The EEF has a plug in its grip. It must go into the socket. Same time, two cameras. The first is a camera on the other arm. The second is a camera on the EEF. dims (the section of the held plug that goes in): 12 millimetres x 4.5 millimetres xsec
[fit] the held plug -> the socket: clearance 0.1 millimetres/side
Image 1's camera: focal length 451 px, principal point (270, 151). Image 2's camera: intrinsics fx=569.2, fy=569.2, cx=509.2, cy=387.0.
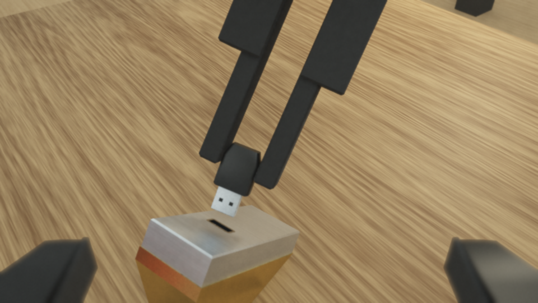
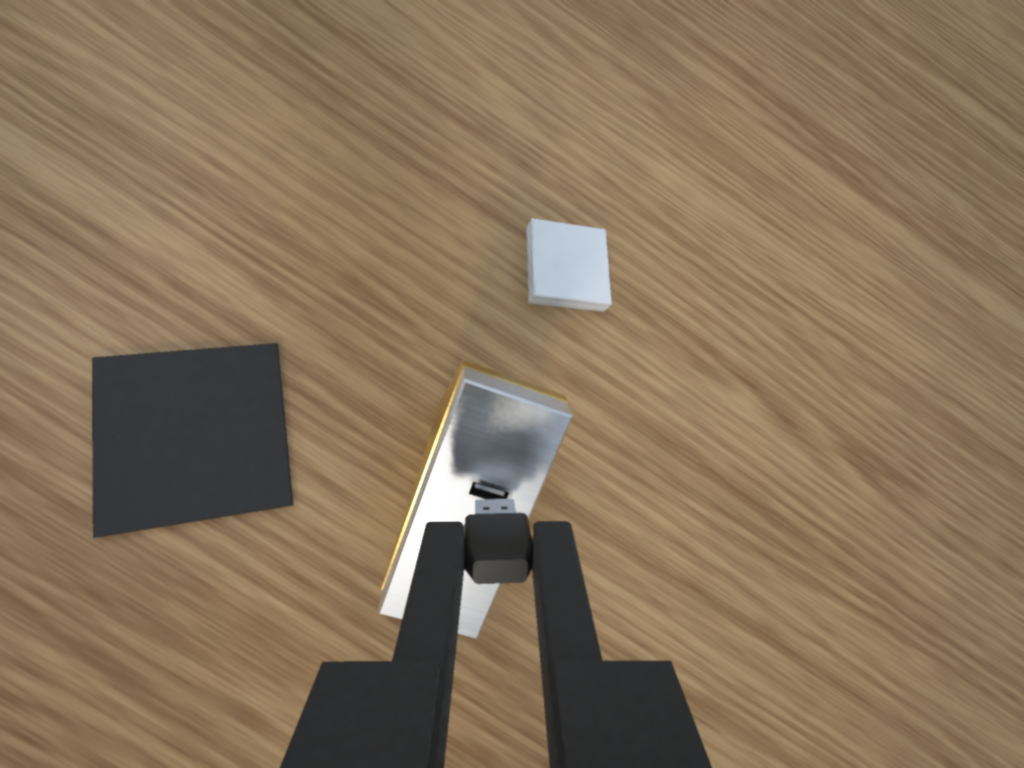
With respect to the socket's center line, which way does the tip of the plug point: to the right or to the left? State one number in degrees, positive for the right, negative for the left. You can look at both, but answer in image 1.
0.0
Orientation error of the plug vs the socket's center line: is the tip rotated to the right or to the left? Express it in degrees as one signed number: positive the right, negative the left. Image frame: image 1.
0.0
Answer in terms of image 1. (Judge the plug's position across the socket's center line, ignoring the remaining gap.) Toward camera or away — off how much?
1 mm away from the camera.
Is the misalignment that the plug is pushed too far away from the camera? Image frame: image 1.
Yes
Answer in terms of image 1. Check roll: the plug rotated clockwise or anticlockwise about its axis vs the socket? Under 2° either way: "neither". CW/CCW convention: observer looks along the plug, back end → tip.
anticlockwise
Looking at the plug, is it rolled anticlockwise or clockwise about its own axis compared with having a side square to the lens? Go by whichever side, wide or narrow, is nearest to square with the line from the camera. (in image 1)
clockwise
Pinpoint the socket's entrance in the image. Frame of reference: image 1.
(220, 225)
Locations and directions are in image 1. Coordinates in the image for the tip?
(223, 211)
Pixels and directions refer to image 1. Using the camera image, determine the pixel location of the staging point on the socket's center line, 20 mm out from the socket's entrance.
(234, 188)
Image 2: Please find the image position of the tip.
(494, 505)
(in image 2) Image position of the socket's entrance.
(488, 493)
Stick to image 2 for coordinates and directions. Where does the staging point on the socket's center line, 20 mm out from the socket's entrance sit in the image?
(491, 526)
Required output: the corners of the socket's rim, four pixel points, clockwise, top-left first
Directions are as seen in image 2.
(473, 481), (509, 492), (504, 505), (467, 494)
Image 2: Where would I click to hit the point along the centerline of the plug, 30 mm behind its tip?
(499, 563)
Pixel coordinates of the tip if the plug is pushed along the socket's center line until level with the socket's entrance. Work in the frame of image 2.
(493, 494)
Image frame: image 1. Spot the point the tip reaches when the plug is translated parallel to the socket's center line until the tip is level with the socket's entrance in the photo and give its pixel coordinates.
(218, 224)
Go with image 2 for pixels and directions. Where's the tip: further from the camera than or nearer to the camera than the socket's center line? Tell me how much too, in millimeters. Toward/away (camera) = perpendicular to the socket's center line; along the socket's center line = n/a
further, 1 mm
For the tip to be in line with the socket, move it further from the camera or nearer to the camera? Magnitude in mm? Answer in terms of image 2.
nearer, 1 mm
